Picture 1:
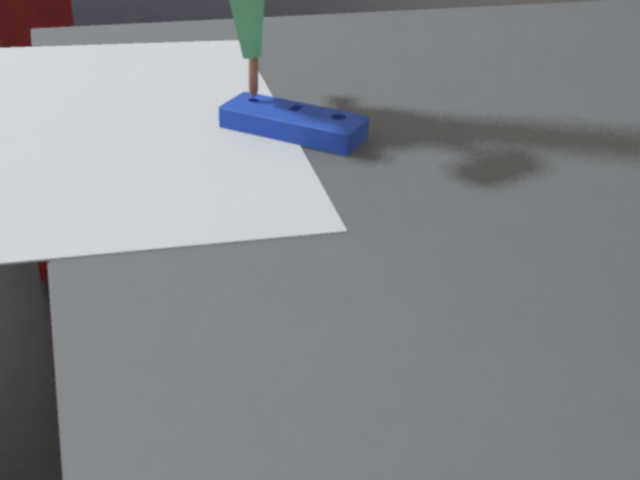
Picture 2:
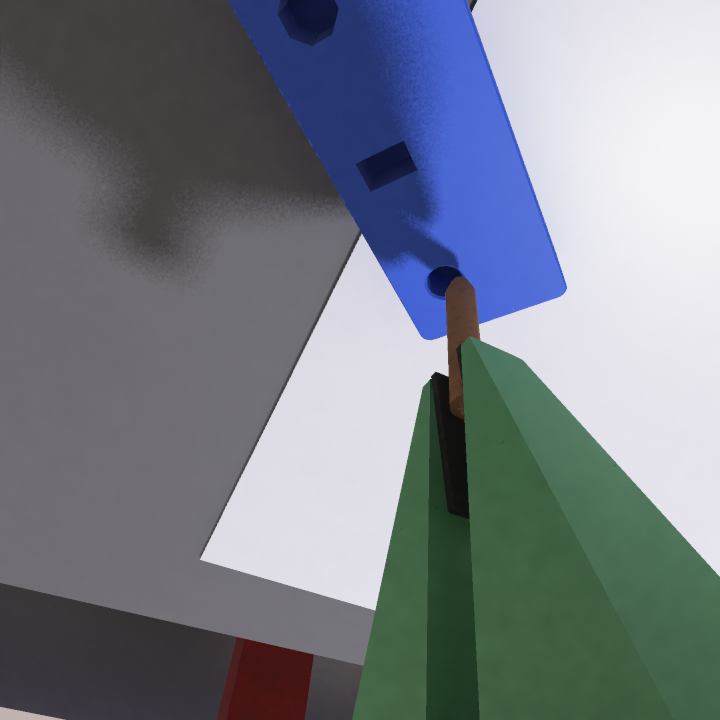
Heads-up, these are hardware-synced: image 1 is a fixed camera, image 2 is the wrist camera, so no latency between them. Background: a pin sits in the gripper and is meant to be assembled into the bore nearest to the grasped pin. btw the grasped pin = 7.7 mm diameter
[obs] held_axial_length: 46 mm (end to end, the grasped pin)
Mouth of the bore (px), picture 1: (254, 99)
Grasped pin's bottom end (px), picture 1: (253, 95)
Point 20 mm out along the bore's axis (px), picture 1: (254, 75)
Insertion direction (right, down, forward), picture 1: [-0.04, 0.87, 0.50]
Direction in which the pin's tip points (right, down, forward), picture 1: [-0.04, 0.87, 0.49]
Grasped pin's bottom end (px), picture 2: (459, 283)
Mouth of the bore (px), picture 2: (445, 282)
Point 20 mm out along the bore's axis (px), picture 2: (447, 327)
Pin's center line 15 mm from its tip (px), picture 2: (462, 317)
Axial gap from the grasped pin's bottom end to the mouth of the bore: 5.0 mm
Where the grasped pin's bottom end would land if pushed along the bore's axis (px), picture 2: (458, 273)
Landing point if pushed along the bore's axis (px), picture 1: (253, 101)
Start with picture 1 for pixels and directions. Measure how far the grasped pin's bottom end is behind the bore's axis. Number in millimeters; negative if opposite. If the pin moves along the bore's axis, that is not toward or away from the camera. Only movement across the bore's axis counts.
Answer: -4.7
